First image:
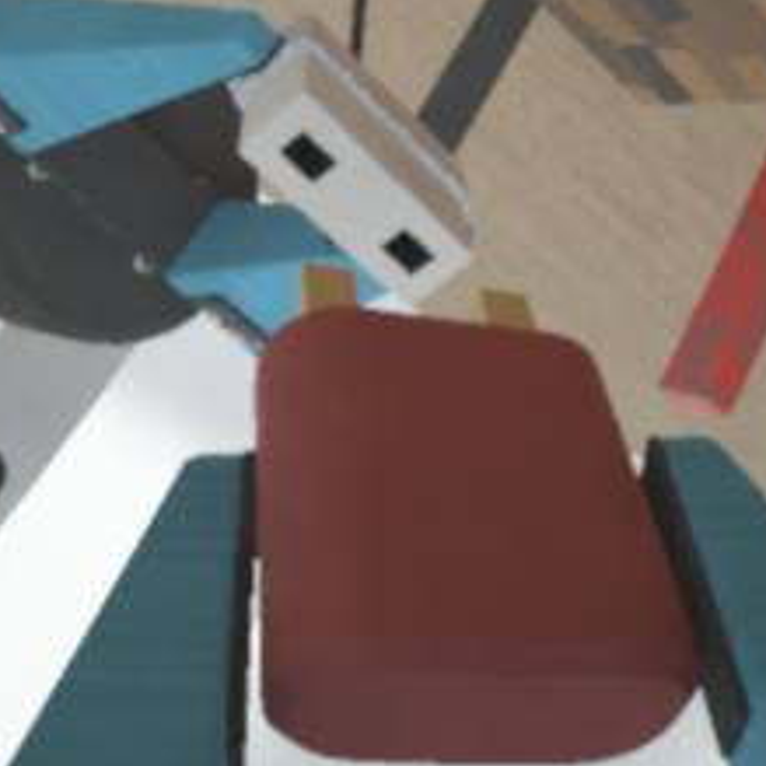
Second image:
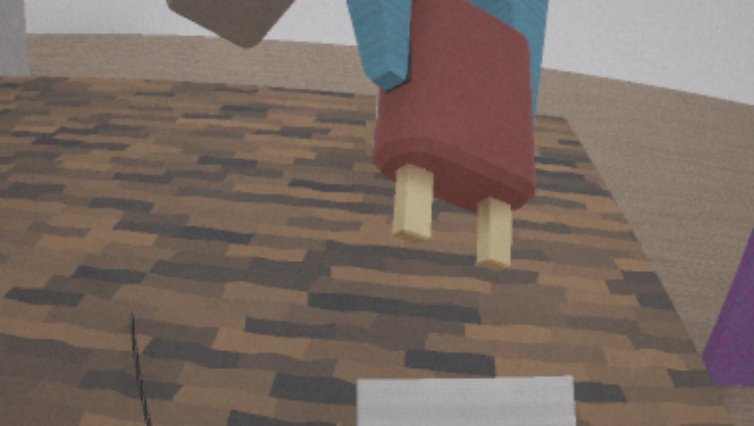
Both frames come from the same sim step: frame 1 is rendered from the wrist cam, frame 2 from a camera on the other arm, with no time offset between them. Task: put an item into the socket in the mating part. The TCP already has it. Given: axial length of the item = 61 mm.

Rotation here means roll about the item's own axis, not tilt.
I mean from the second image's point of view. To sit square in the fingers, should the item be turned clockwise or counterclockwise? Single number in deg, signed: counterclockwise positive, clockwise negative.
-14
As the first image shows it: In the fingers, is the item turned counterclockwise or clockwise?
Clockwise
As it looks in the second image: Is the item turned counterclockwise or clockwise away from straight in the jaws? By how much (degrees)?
Counterclockwise, 14°
